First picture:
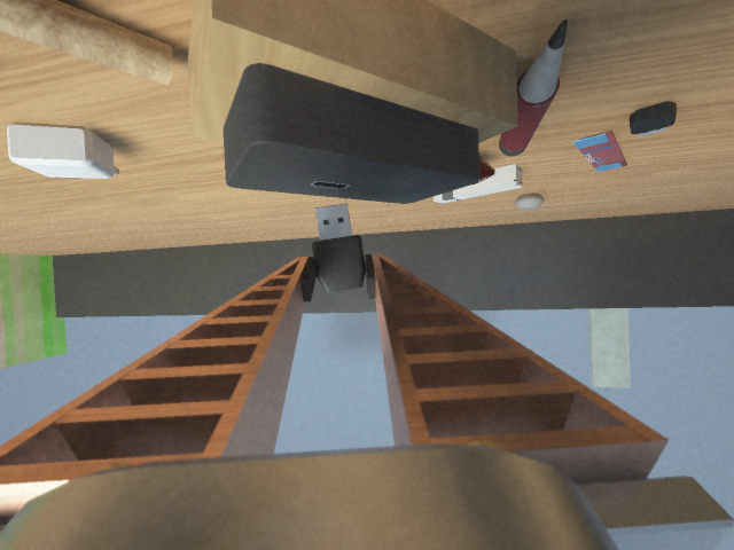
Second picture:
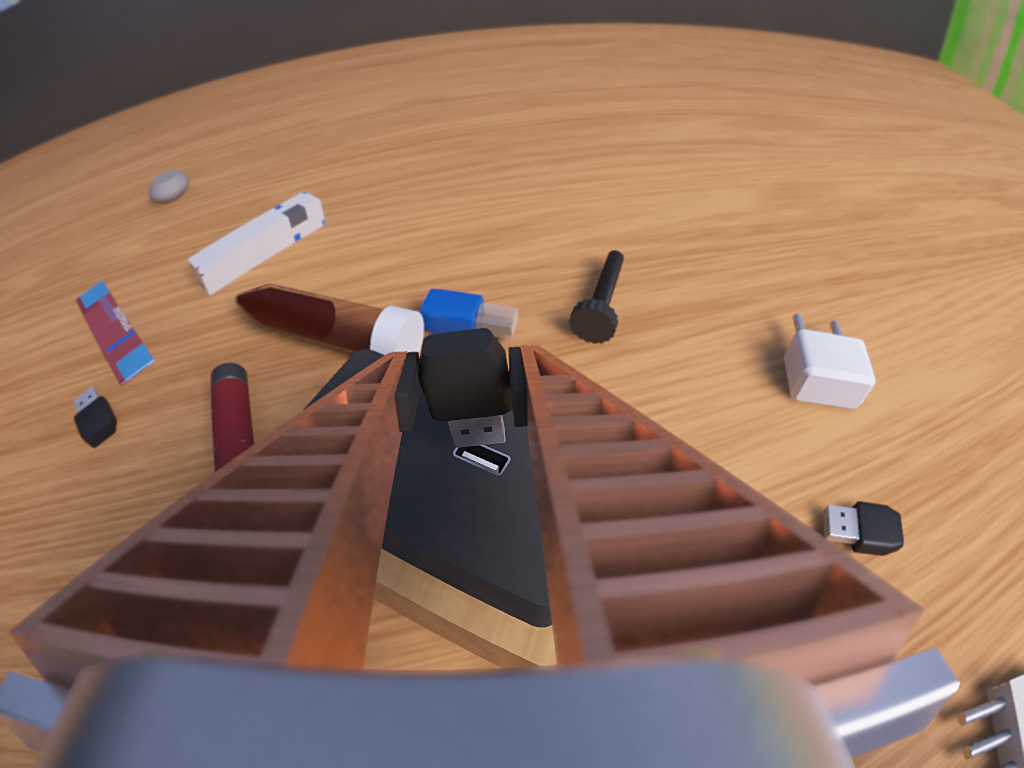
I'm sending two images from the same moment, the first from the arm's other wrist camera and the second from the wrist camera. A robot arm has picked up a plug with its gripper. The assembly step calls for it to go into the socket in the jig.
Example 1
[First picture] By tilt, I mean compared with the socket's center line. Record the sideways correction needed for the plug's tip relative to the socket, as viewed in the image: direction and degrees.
Right, 6°

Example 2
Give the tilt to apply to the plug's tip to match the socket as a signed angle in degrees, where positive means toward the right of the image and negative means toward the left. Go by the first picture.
+6°

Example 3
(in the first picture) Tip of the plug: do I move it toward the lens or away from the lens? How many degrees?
Away from the lens, 4°

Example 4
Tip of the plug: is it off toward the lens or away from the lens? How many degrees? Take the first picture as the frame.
Toward the lens, 4°

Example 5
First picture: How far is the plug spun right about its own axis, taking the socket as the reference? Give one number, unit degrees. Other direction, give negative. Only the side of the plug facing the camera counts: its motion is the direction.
-30

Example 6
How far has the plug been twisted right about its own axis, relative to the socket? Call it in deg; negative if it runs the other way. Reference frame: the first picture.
-30

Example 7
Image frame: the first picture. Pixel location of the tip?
(331, 206)

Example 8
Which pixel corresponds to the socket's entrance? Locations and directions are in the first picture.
(330, 185)

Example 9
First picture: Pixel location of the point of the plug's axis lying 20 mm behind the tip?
(339, 260)

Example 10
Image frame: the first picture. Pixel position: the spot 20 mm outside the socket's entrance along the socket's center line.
(333, 239)

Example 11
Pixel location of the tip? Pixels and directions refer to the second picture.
(480, 438)

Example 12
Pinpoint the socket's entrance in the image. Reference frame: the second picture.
(481, 456)

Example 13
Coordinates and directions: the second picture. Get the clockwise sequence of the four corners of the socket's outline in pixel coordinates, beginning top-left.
(464, 438), (509, 458), (499, 474), (454, 454)

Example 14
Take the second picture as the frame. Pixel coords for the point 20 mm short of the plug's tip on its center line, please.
(465, 380)

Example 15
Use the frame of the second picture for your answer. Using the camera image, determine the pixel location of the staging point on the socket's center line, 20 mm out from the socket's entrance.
(477, 407)

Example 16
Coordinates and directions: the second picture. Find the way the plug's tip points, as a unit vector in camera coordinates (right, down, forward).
[0.11, 0.69, 0.72]

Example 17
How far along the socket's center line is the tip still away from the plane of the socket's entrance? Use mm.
7.7 mm

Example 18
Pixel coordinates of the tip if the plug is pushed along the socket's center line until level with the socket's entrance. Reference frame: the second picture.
(481, 455)

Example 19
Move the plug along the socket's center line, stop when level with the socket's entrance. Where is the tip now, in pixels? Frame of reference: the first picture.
(330, 185)
